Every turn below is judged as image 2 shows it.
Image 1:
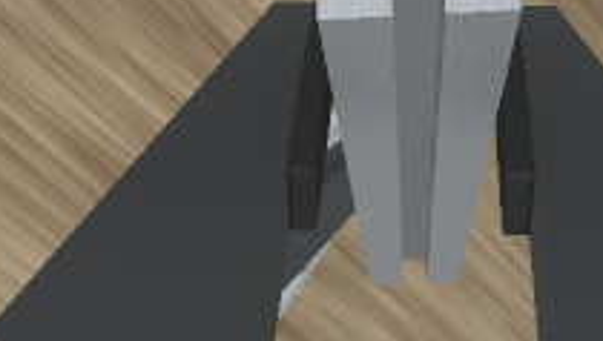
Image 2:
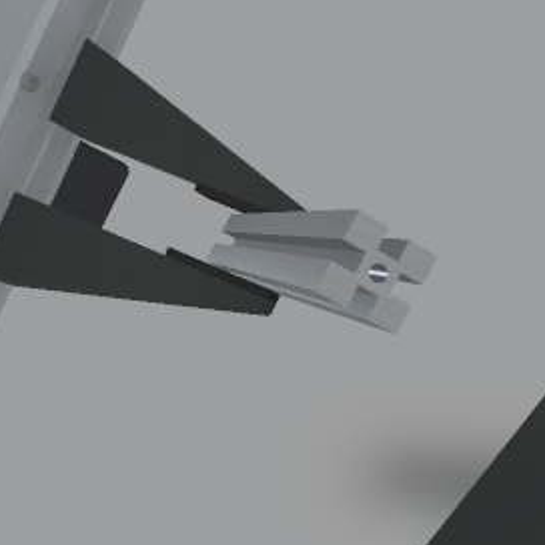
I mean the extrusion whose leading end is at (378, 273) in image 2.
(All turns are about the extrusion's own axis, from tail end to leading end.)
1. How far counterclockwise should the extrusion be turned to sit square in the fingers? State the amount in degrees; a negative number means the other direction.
4
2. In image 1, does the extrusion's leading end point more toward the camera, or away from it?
Away
